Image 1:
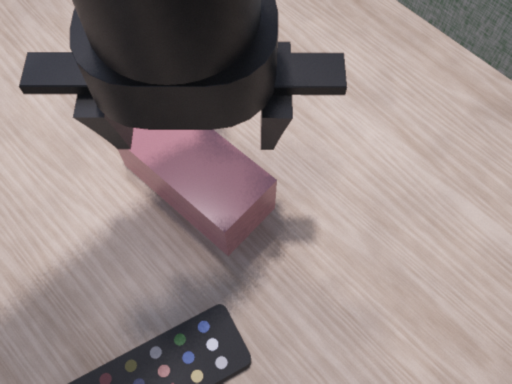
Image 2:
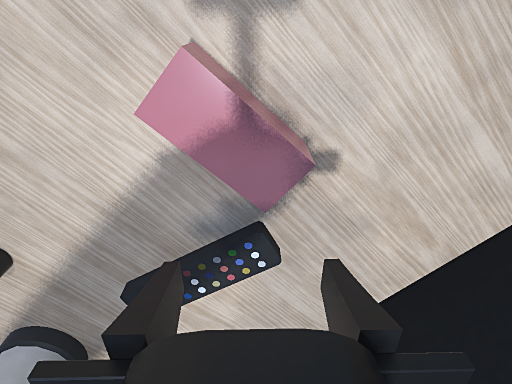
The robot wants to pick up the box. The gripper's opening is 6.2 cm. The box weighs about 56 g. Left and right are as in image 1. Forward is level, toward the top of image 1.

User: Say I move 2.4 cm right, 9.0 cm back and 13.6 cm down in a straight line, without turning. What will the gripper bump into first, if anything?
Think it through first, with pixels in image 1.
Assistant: Path of the gripper's tip: [196, 134] to [248, 366]
Height above the table: 12.4 cm to -1.2 cm
After 13.1 cm, a finger hits the remote at [180, 340].
Answer: The remote
